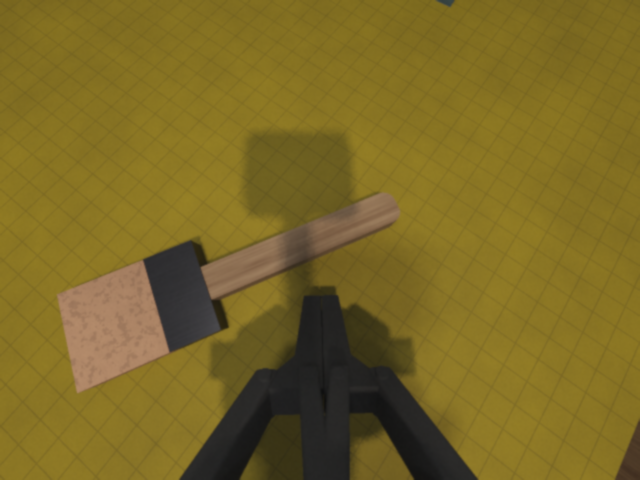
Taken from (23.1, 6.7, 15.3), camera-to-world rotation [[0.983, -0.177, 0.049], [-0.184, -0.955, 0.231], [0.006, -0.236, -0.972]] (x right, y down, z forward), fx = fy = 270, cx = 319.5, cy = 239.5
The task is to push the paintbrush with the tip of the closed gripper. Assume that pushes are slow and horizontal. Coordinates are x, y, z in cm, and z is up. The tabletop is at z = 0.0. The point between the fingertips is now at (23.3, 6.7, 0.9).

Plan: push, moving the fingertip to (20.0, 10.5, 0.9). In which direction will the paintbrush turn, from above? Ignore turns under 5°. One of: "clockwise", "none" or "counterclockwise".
counterclockwise
